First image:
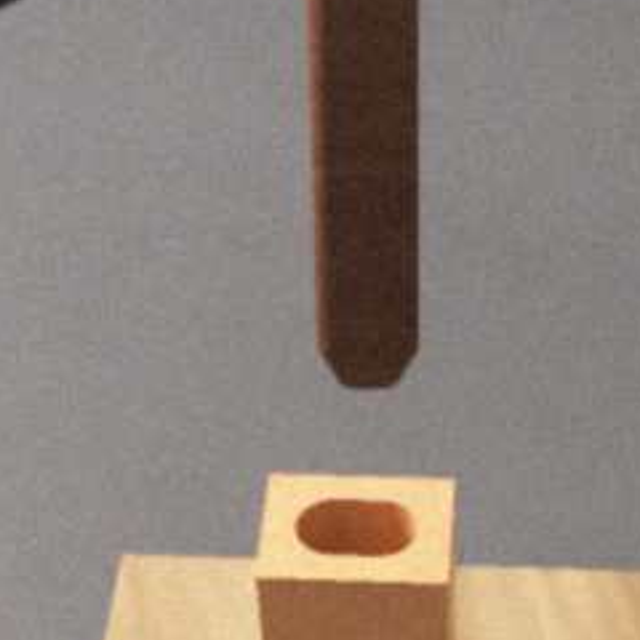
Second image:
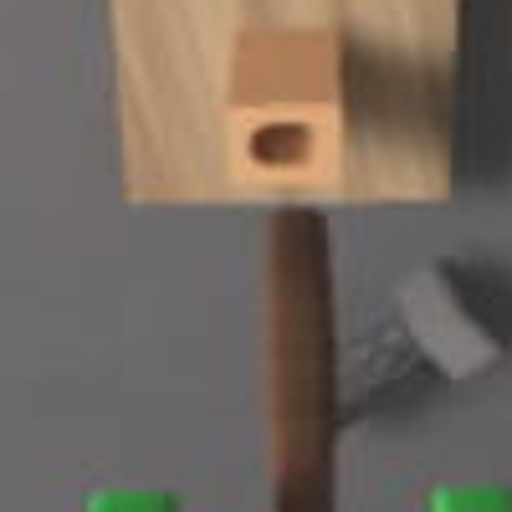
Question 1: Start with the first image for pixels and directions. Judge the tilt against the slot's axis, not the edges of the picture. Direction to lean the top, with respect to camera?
Toward the camera.
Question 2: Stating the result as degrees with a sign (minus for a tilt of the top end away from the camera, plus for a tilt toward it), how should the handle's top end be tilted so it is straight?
+7.1°
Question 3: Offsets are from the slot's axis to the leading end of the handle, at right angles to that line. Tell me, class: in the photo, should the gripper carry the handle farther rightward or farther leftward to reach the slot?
It should carry it farther leftward.
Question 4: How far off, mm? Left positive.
-1.9 mm
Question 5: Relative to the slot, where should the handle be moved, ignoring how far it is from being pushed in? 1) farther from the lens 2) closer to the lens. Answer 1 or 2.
1
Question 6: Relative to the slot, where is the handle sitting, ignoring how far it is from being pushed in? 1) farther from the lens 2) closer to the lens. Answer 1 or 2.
2
